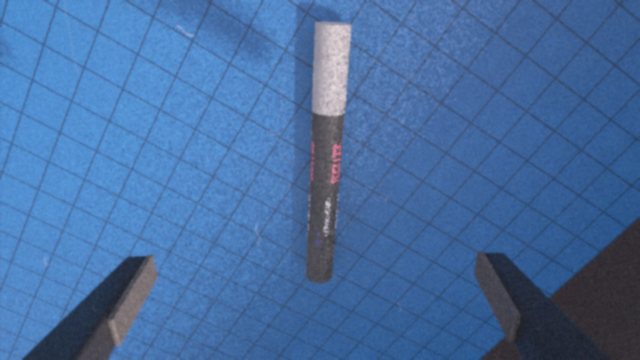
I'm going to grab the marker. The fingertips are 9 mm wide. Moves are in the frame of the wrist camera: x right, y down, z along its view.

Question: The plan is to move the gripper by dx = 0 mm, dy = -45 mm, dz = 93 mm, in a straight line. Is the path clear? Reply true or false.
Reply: false

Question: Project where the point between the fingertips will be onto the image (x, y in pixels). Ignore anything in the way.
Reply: [317, 146]

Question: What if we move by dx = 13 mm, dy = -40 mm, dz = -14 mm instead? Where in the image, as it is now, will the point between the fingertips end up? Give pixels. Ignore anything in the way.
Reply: [358, 134]

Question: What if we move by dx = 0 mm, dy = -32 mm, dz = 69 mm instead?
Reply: [316, 169]

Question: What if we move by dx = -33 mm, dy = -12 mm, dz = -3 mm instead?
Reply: [208, 228]

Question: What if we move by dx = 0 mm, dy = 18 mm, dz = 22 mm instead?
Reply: [315, 301]

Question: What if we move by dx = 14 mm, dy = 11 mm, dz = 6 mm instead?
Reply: [357, 294]

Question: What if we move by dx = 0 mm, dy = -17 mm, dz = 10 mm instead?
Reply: [315, 207]

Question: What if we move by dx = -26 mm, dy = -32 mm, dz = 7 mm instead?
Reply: [238, 164]

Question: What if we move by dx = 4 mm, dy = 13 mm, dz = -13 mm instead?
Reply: [329, 316]
